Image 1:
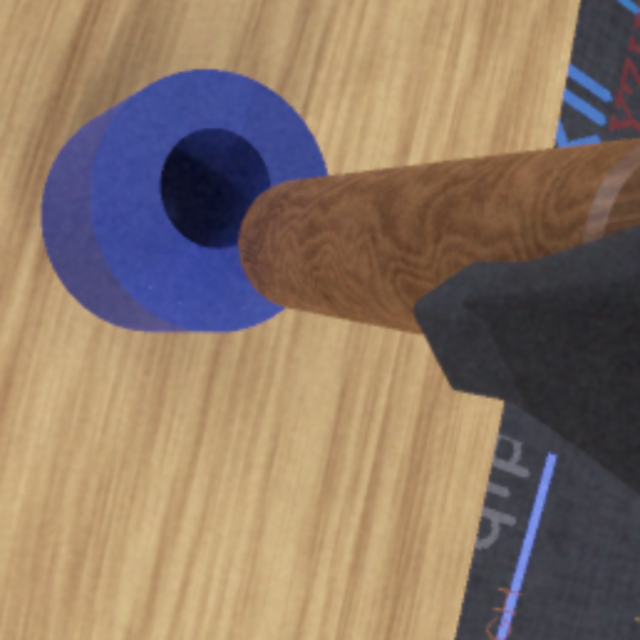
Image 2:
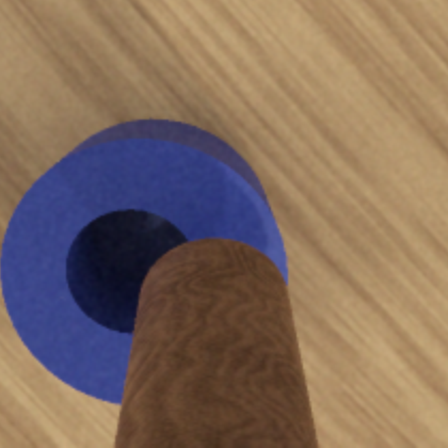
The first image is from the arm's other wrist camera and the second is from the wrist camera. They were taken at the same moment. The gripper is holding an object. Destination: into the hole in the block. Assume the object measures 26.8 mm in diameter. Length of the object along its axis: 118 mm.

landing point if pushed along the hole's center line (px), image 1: (254,251)
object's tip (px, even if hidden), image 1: (297,244)
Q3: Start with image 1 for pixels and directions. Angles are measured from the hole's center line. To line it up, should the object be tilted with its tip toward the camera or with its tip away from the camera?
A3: Tilt it 9° with its tip toward the camera.
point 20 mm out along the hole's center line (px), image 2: (122,300)
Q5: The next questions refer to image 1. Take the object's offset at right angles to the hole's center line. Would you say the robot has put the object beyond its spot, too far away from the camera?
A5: Yes
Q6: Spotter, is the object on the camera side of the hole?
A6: No
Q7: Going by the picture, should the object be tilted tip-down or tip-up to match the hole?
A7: tip-down
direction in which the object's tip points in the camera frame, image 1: [-0.47, -0.02, 0.88]
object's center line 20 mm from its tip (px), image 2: (214,354)
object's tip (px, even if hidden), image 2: (214,300)
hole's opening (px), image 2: (131,272)
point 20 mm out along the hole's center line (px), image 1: (256,176)
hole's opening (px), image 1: (216,188)
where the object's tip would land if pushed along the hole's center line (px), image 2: (213,271)
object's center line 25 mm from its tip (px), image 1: (345,246)
